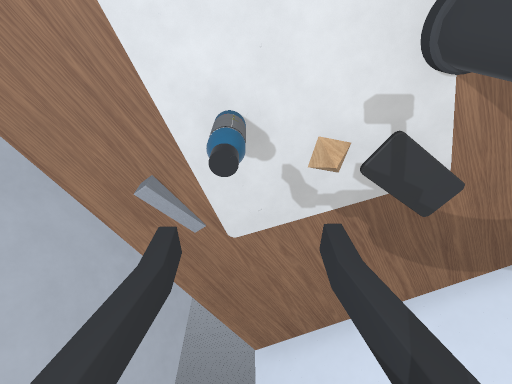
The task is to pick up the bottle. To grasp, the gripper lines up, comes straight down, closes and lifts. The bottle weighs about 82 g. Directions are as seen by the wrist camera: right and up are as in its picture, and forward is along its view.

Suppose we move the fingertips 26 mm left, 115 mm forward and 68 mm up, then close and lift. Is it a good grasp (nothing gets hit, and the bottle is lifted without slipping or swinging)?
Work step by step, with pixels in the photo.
Open fingertips: [187, 150] and [266, 149]
Their height above the table: 82 mm
Way in: clear.
The fingers overlap it by 24 mm from their tips.
Width at the pads: 32 mm
Once gripped, the pads press on it about 25° from head-on.
Weight: about 82 g
Center of mass: [227, 140], 4 mm horizontally from the middle of where it's gripped
The pads can hold that.
Answer: Yes.

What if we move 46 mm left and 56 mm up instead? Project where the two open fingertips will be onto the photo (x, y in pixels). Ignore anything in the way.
[97, 138] and [240, 137]

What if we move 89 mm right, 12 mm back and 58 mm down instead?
[346, 357] and [498, 353]
